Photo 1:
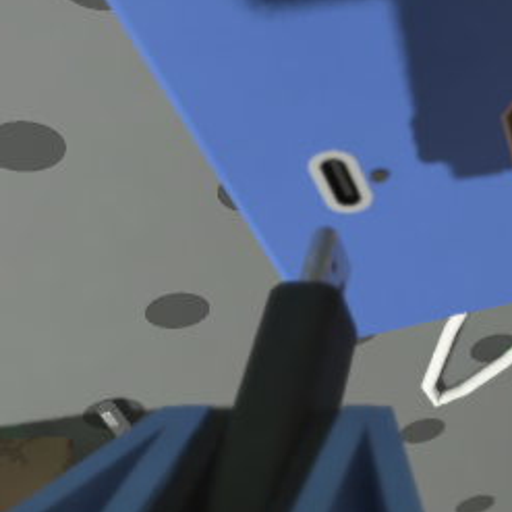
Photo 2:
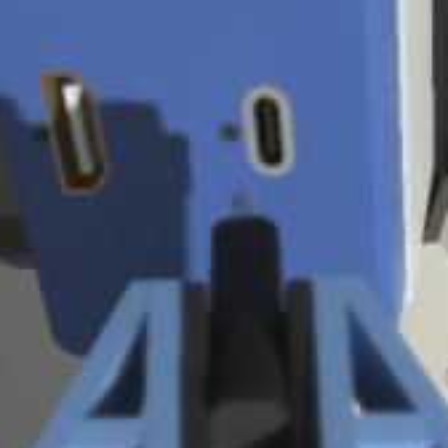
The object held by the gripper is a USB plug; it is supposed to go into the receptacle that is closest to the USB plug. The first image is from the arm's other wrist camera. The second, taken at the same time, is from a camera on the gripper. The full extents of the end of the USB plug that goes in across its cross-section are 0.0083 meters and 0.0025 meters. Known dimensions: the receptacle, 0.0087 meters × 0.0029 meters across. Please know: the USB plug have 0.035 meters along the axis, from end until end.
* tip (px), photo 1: [333, 248]
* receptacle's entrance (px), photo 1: [341, 182]
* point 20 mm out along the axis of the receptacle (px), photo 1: [336, 337]
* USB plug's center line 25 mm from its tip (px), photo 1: [263, 500]
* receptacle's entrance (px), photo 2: [268, 132]
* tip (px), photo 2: [244, 222]
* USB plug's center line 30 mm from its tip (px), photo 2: [249, 407]
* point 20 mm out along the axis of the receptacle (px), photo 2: [232, 230]
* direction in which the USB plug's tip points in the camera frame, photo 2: [0.04, -0.62, 0.78]
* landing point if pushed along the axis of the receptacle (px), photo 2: [265, 163]
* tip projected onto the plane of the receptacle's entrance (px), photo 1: [336, 159]
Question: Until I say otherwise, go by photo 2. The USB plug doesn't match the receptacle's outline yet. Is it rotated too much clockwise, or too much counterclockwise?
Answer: It's rotated too much clockwise.
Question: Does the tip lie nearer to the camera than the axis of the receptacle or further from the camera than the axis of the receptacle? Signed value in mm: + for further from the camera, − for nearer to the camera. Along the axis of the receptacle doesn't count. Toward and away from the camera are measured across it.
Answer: +4.0
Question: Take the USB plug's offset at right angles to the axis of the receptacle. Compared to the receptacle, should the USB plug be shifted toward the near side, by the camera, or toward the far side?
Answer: Toward the near side, 4.0 mm.
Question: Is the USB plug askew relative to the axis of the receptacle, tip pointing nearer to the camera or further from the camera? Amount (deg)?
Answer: further, 4°
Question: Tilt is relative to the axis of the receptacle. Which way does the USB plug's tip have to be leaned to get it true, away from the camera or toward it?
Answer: Toward
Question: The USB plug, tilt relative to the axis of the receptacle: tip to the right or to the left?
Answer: left
